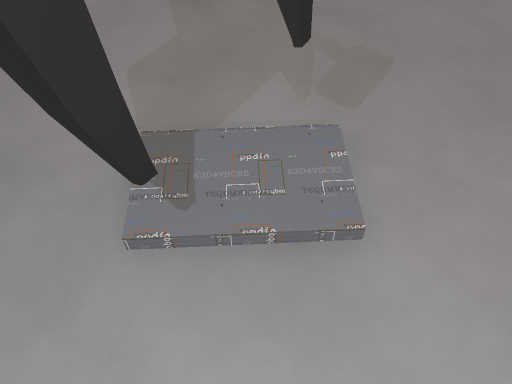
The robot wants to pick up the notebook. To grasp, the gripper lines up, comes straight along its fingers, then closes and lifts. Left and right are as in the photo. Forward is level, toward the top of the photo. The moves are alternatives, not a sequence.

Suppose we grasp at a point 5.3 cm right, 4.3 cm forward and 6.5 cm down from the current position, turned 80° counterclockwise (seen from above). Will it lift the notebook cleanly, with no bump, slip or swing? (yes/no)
no

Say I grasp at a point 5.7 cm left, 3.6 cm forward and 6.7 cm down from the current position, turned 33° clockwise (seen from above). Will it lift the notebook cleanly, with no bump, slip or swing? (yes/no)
no

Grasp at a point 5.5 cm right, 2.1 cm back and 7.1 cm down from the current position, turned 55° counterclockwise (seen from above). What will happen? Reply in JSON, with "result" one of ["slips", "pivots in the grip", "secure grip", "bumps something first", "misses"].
{"result": "bumps something first"}

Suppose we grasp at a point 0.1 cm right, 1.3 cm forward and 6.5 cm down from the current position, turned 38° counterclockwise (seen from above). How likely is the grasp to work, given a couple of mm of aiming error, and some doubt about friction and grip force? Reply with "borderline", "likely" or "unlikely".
likely

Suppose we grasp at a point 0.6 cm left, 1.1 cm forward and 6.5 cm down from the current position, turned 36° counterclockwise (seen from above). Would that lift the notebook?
Yes

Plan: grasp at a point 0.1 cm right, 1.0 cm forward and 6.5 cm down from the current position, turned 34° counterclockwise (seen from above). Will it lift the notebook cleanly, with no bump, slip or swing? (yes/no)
yes

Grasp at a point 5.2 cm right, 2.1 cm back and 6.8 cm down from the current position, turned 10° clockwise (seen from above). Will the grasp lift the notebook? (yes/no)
no

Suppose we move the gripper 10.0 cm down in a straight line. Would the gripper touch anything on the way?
Yes

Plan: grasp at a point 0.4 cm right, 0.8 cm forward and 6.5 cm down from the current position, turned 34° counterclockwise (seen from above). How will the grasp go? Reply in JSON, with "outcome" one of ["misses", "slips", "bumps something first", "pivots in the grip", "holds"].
{"outcome": "holds"}

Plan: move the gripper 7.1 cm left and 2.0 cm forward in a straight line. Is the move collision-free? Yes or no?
Yes

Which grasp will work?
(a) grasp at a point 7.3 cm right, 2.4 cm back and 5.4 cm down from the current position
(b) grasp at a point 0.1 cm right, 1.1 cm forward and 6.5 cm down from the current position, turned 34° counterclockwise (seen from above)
(b)

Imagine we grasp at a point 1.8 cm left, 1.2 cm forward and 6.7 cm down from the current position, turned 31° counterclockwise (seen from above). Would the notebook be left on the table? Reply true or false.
false

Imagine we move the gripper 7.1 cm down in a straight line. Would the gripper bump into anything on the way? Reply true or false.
true
